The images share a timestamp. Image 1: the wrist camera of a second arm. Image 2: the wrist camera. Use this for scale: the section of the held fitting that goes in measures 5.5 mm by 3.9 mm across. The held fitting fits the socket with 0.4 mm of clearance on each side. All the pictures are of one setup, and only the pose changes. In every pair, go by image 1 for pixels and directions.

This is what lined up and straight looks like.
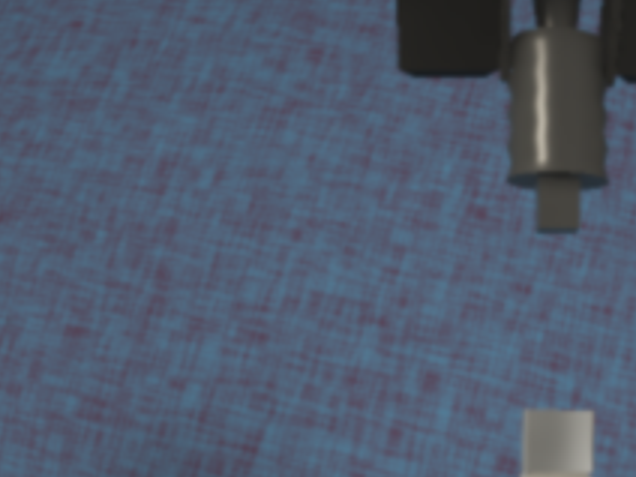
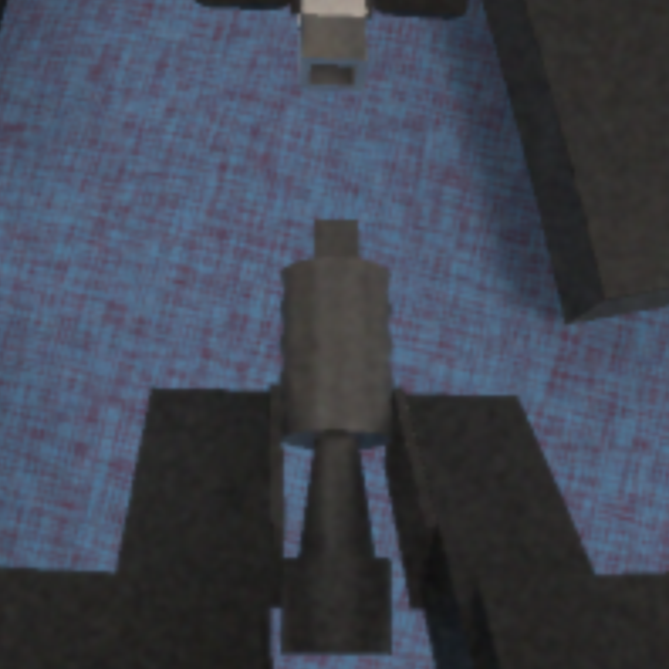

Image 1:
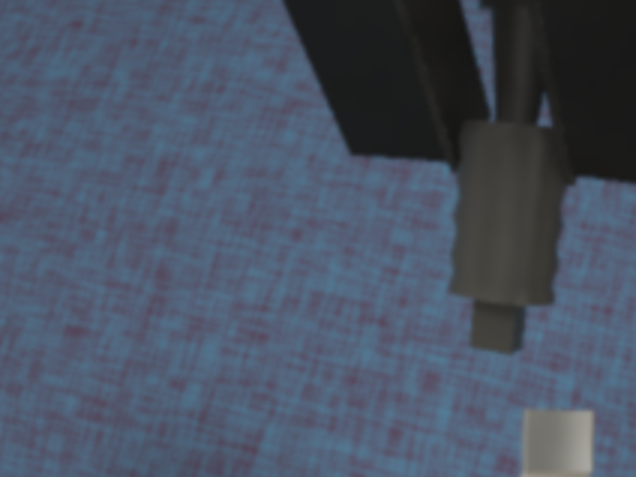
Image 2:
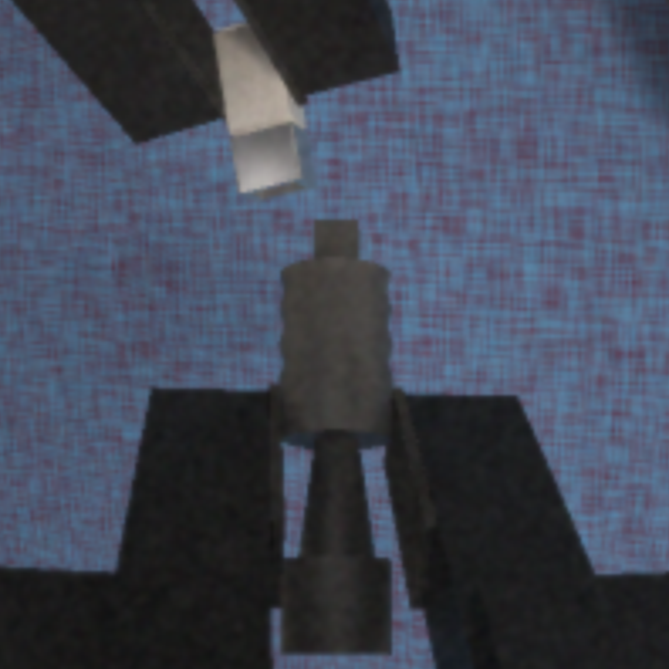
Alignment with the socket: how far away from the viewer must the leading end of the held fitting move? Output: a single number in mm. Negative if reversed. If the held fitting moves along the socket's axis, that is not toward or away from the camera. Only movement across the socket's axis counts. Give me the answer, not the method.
6
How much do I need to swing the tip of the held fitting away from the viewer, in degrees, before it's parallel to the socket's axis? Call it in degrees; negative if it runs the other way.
-18
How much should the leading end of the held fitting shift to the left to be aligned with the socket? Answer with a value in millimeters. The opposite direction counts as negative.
-8

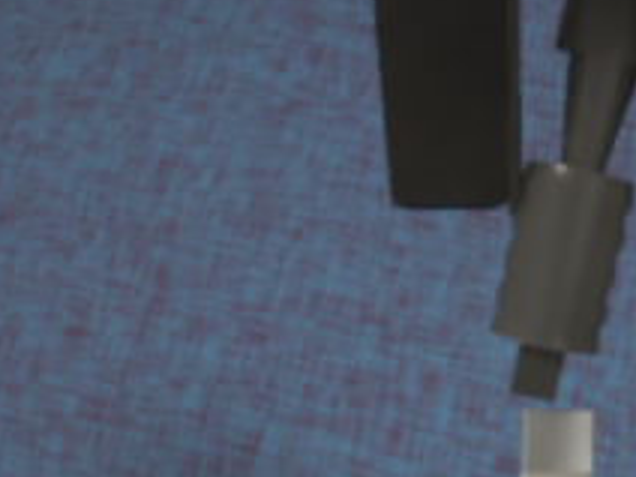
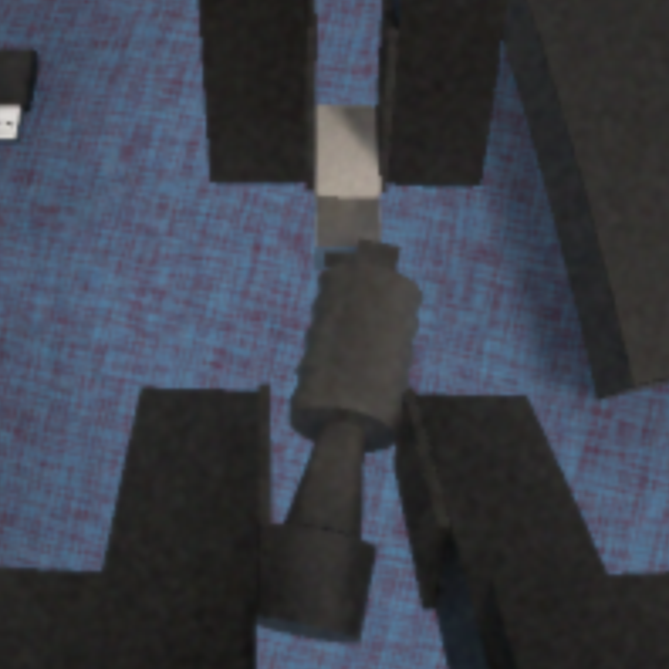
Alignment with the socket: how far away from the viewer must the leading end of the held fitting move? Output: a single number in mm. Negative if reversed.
7
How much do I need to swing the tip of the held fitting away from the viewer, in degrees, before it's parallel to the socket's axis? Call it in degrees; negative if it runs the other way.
-14
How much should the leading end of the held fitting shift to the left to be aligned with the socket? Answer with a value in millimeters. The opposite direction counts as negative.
-3

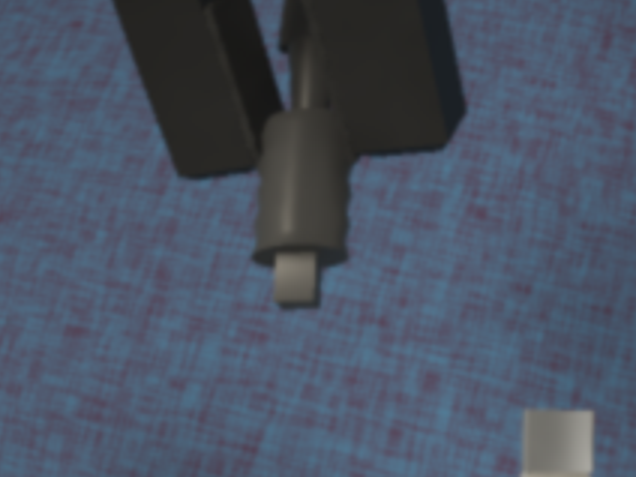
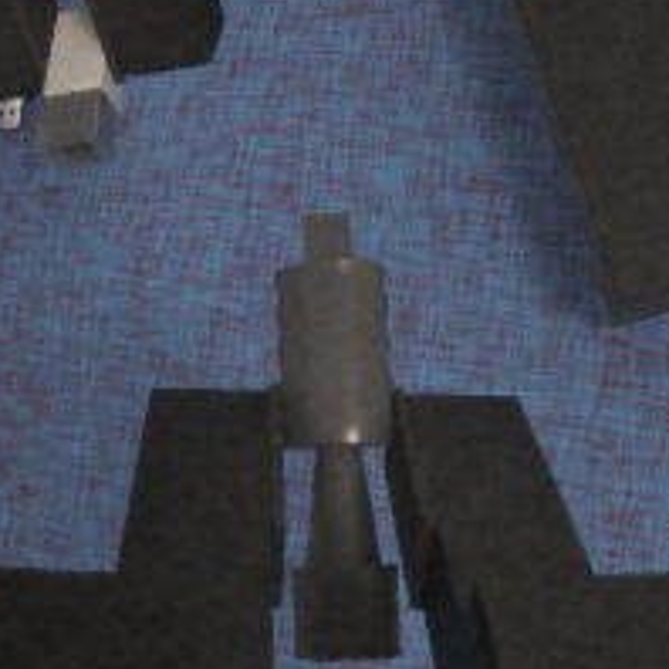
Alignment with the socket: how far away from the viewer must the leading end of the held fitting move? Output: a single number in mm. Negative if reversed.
-3
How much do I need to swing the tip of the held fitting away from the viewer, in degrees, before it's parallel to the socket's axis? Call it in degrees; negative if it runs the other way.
10
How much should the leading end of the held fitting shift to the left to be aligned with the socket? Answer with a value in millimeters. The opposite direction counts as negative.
-34
